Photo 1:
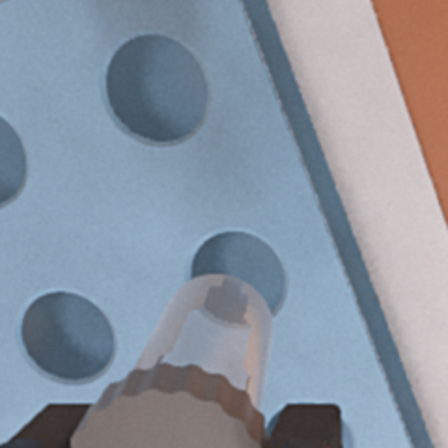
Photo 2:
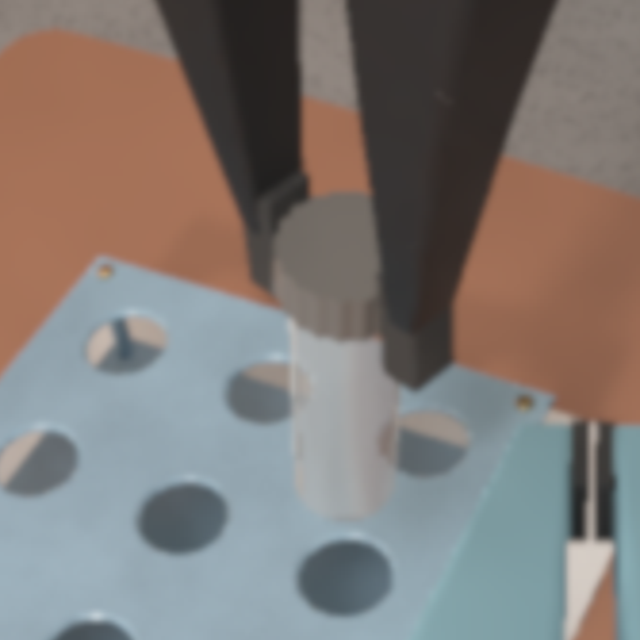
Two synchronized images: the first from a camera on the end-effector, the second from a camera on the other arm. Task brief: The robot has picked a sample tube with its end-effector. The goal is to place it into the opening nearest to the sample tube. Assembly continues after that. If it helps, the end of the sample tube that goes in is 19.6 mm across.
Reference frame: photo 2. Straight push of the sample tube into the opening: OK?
No. Tilt the sample tube's rear end 4 deg left and 5 deg to the far side, pivoting on its tip. Shift the sample tube 2 mm left and 3 mm to the far side. Then push it straight in.
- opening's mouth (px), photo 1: x=236, y=279
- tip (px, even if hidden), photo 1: x=219, y=325
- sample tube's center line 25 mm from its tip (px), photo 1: x=205, y=369
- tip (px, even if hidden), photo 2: x=345, y=481
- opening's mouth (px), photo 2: x=345, y=574
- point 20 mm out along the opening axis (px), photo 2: x=338, y=518
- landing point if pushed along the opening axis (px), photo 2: x=357, y=583
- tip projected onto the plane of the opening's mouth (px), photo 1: x=254, y=279
